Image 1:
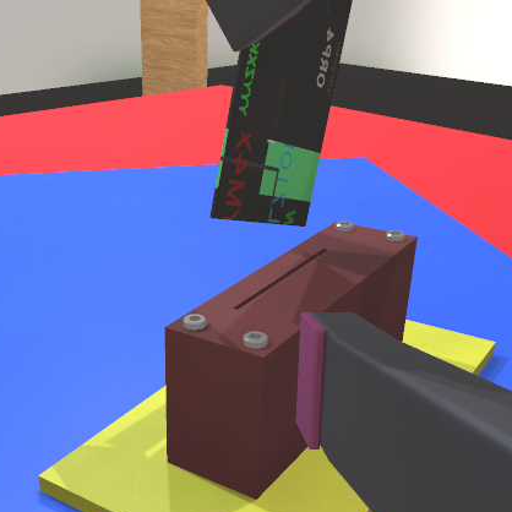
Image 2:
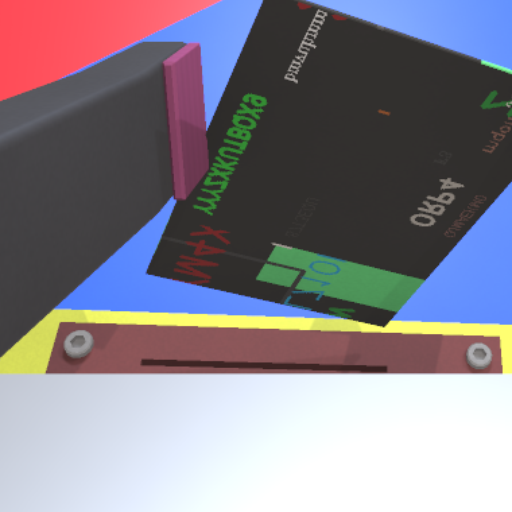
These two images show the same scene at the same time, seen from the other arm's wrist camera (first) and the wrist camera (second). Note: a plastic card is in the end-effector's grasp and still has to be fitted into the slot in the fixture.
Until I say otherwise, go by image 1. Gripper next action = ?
Swing the plastic card's top 8° to the left and 16° toward the viewer, pivoting on its tip. Move the plastic card 7.2 mm to the right and 4.1 mm toward the viewer. Then push it straight in.
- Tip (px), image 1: (262, 222)
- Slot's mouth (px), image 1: (284, 276)
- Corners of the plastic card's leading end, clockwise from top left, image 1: (212, 218), (300, 226), (303, 226), (215, 218)
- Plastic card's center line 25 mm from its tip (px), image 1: (279, 133)
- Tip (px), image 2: (270, 300)
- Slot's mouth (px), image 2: (266, 365)
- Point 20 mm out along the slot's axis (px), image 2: (264, 323)
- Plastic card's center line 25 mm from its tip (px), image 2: (307, 243)
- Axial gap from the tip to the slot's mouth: 14.7 mm
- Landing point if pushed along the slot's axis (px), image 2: (271, 331)
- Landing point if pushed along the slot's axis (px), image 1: (260, 270)
